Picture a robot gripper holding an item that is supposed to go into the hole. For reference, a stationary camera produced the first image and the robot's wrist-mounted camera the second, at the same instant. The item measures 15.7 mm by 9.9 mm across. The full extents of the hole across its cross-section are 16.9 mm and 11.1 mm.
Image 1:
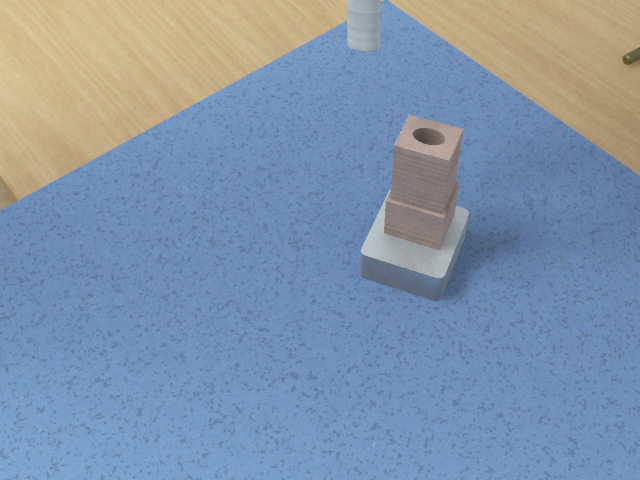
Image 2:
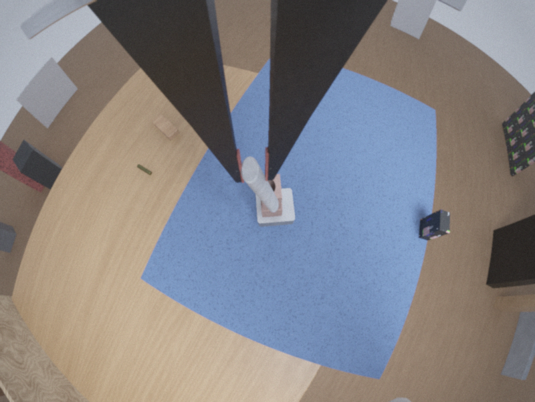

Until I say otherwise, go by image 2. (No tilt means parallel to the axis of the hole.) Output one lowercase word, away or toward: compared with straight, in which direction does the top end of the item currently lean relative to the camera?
toward
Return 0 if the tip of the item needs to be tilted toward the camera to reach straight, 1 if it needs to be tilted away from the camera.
0
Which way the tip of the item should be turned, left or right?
It should be turned to the left.
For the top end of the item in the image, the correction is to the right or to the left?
right
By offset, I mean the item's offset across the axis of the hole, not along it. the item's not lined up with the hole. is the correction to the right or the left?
to the left
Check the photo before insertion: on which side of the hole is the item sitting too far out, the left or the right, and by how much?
The right, 2.2 mm
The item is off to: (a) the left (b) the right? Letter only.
b
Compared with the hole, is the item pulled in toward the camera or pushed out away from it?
Pulled in
